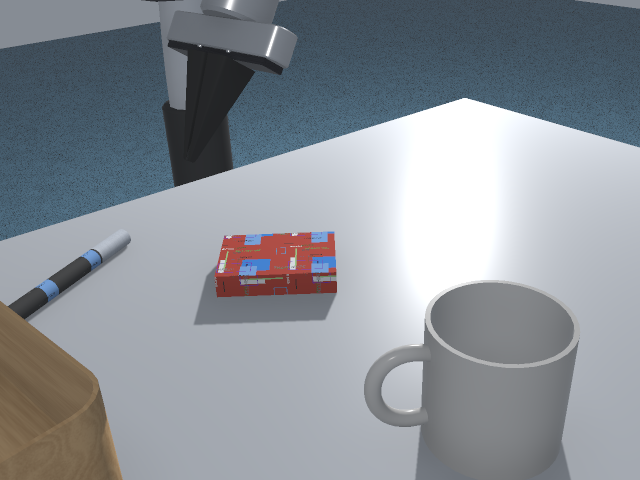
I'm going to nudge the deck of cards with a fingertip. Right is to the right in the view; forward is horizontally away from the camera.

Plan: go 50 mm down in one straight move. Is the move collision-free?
Yes.
